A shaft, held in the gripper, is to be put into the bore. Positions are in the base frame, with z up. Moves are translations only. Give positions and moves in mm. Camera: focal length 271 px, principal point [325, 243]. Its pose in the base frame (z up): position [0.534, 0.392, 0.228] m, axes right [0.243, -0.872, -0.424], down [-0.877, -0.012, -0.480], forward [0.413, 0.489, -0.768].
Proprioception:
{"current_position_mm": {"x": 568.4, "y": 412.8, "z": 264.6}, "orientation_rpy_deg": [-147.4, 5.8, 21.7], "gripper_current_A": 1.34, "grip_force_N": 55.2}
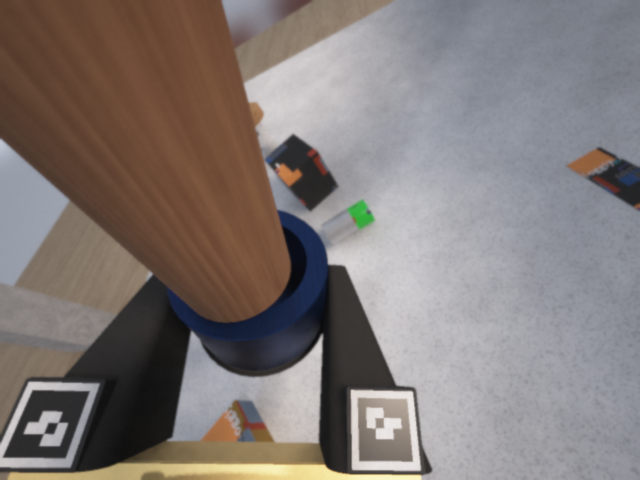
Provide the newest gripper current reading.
1.34 A

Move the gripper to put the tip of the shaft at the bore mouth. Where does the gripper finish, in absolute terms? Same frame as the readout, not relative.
{"x": 573.6, "y": 413.8, "z": 261.7}
